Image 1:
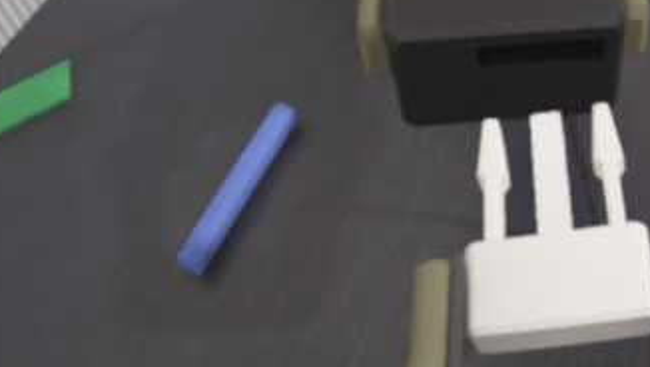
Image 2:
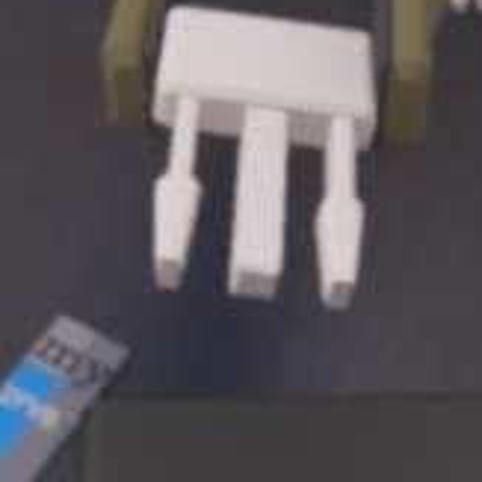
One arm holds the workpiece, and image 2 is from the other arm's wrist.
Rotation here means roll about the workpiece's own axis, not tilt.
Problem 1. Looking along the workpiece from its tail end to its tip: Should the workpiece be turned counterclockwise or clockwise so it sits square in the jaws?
clockwise
